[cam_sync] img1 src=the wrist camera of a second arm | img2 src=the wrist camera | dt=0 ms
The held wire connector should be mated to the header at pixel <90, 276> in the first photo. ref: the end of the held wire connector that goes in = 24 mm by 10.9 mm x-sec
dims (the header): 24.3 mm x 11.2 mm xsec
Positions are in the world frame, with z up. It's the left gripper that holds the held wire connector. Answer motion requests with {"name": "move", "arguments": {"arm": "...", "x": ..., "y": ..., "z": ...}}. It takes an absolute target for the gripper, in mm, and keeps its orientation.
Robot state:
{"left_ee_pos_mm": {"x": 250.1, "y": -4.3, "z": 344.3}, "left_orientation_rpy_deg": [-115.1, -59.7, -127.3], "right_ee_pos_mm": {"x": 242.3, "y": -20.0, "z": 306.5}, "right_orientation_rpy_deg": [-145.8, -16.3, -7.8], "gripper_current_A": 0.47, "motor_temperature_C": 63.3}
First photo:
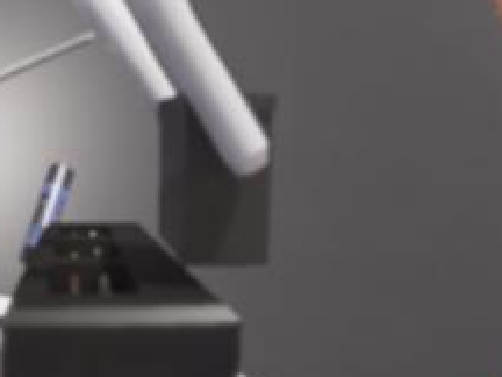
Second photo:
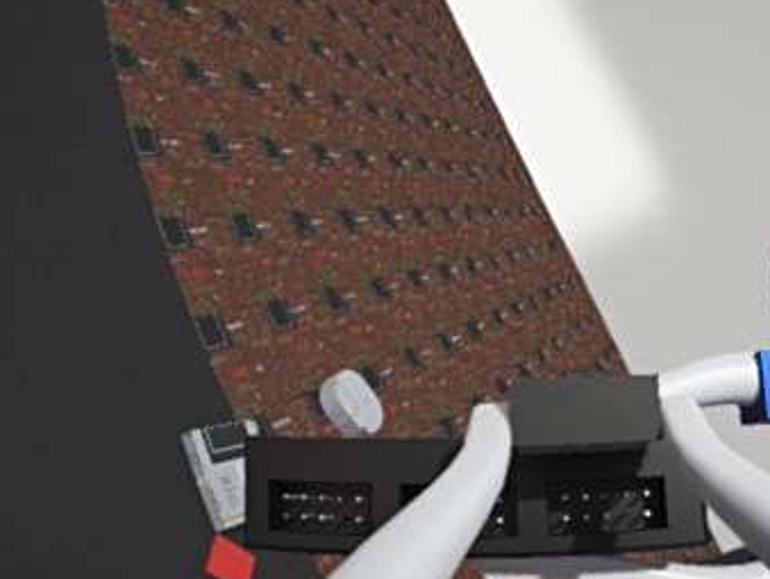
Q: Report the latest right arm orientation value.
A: [-145.8, -16.3, -7.8]
